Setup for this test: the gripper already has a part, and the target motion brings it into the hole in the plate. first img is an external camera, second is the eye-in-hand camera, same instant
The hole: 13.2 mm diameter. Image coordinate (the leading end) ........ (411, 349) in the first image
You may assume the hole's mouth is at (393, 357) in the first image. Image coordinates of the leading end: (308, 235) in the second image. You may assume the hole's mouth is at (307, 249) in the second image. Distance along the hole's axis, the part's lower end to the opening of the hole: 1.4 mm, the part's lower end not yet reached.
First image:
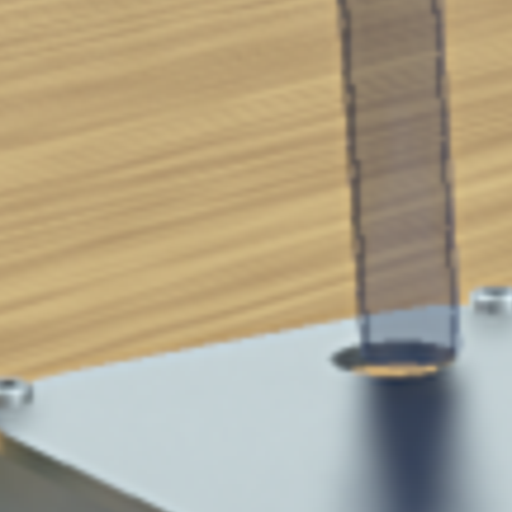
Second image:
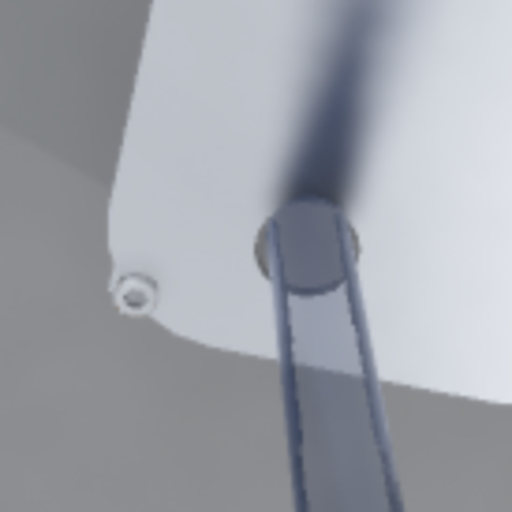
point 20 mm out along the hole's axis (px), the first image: (387, 169)
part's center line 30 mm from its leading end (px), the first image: (394, 72)
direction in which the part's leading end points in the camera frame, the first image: [0.03, 0.91, 0.42]
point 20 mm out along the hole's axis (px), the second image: (300, 324)
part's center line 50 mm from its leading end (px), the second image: (334, 413)
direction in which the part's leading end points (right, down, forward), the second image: [-0.18, -0.32, 0.93]
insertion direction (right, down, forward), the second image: [-0.09, -0.38, 0.92]
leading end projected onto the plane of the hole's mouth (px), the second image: (308, 230)
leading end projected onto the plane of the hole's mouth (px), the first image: (411, 362)
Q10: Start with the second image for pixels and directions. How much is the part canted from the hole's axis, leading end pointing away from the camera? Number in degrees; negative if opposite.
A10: +3.9
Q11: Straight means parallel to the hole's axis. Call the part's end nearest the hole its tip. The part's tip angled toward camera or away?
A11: away
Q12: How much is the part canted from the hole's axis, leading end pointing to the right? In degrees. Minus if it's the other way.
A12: -5.0
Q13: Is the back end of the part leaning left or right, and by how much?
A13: Right, 5.0°
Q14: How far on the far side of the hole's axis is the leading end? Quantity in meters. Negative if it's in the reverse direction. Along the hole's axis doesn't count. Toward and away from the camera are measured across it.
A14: -0.0027
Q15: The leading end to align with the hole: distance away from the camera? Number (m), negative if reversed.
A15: +0.0027
